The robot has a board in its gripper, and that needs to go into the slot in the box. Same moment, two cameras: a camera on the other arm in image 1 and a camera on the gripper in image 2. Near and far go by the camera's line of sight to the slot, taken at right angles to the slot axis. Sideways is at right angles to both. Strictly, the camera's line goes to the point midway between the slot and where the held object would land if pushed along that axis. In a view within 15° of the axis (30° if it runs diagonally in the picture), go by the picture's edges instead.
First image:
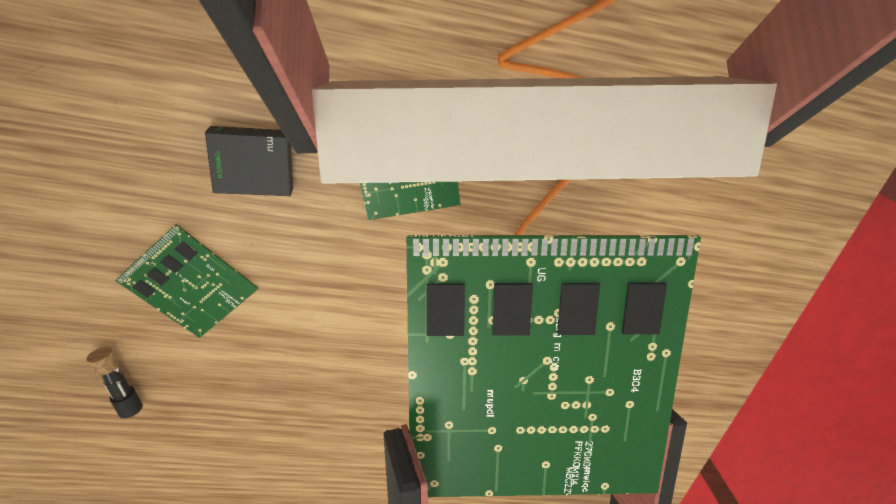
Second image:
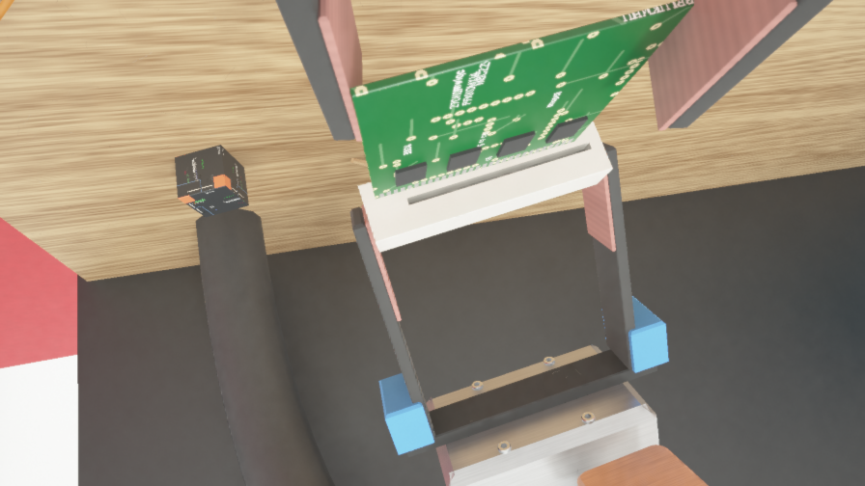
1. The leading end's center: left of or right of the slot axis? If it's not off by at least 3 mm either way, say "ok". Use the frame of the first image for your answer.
Right
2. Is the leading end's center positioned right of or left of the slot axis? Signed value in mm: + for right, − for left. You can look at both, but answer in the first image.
+9.6
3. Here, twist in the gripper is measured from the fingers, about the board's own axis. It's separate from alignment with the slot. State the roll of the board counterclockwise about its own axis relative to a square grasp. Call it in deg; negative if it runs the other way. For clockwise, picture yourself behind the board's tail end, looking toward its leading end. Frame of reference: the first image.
+15
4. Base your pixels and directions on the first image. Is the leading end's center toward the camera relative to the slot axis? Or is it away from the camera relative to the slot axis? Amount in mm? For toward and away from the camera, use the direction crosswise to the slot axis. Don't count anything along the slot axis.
Away, 1.6 mm
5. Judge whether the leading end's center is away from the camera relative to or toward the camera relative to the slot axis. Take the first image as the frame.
Away
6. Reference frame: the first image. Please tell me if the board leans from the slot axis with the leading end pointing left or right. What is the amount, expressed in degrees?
Right, 1°
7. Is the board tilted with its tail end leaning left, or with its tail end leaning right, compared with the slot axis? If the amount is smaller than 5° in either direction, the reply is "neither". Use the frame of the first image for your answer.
neither
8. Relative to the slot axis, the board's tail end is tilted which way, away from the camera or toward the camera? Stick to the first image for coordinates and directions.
Toward
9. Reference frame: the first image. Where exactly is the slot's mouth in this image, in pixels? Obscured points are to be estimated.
(508, 168)
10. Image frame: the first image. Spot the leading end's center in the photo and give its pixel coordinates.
(554, 235)
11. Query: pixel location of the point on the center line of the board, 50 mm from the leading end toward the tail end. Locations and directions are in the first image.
(538, 440)
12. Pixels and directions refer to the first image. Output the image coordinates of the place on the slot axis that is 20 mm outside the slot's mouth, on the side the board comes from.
(505, 264)
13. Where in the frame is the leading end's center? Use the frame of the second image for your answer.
(475, 167)
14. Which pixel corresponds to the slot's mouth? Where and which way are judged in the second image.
(500, 173)
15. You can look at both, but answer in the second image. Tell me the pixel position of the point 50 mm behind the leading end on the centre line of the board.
(511, 87)
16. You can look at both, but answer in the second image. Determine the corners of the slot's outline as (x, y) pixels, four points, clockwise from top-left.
(407, 197), (588, 142), (591, 149), (409, 205)
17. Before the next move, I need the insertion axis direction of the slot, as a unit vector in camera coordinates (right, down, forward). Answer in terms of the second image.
[-0.02, 0.20, 0.98]
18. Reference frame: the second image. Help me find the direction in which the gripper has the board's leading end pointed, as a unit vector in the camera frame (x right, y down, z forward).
[-0.05, 0.16, 0.99]
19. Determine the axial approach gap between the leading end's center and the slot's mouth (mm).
13.9 mm
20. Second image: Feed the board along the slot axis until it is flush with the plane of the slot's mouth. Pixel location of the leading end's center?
(471, 182)
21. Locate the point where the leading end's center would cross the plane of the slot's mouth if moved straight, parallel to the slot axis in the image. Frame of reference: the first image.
(558, 168)
